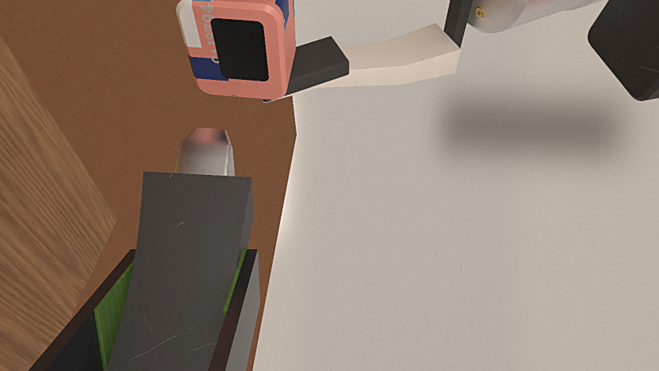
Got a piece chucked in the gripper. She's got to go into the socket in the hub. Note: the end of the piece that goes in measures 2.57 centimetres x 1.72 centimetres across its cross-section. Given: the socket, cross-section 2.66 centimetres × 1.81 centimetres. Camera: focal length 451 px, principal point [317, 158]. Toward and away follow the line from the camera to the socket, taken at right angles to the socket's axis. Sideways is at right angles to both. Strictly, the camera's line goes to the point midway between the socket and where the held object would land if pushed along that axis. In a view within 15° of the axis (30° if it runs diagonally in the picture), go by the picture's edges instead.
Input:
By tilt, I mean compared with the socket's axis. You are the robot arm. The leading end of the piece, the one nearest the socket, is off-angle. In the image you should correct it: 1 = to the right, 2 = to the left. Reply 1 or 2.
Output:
1

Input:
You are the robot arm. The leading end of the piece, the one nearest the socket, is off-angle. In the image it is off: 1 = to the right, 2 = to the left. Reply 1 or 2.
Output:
2

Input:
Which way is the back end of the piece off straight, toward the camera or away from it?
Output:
Away from the camera, by 4°.

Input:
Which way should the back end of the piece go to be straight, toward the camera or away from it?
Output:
Toward the camera, by 4°.

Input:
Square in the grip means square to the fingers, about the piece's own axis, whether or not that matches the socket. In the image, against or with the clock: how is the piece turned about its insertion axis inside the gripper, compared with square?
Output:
with the clock

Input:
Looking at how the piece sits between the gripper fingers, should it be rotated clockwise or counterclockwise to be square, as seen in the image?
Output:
Counterclockwise

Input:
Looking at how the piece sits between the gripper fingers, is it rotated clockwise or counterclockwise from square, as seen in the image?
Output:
Clockwise

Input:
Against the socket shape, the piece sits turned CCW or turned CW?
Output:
CW

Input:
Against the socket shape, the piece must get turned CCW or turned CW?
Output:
CCW

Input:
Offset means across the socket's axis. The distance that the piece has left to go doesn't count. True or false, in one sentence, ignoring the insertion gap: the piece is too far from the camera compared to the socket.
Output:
True, it is too far from the camera.
